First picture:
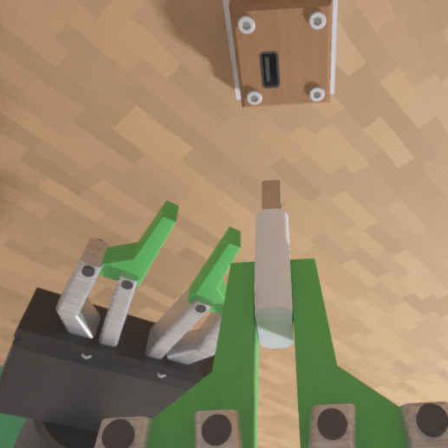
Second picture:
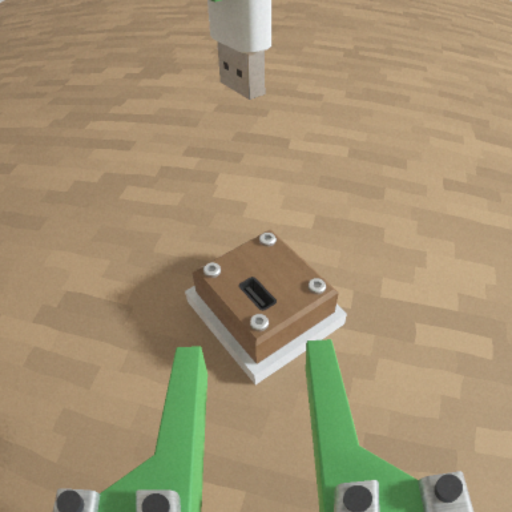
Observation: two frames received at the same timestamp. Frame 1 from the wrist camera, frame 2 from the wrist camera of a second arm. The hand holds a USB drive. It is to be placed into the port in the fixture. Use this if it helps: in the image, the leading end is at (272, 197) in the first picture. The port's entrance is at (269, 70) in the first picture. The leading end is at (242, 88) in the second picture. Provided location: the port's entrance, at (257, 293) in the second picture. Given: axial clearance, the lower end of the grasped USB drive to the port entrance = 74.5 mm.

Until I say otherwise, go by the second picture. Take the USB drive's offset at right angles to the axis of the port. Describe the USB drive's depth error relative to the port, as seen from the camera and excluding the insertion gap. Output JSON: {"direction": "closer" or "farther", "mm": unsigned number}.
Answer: {"direction": "farther", "mm": 3}
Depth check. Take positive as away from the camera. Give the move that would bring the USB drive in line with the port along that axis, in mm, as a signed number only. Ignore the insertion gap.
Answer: -3
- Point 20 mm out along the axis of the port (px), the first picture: (270, 97)
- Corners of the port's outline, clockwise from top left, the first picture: (261, 54), (275, 53), (277, 85), (264, 86)
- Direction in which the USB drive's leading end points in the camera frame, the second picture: [0.01, 0.57, 0.82]
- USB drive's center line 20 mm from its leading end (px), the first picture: (273, 257)
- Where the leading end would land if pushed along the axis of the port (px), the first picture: (269, 62)
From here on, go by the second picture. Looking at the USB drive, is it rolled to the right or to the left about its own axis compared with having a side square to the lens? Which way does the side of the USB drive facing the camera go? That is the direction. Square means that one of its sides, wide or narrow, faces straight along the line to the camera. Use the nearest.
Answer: Right
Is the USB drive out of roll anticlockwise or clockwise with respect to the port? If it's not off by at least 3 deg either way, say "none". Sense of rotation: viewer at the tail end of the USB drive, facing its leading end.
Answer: none
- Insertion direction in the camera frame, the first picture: [-0.03, -0.73, 0.69]
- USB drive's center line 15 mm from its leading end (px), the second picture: (239, 29)
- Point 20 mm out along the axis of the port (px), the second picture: (255, 253)
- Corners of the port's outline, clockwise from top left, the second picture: (240, 285), (252, 278), (275, 301), (262, 309)
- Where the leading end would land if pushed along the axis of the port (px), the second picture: (252, 287)
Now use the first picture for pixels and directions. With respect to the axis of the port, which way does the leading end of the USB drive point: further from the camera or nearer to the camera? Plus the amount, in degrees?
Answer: 0 deg
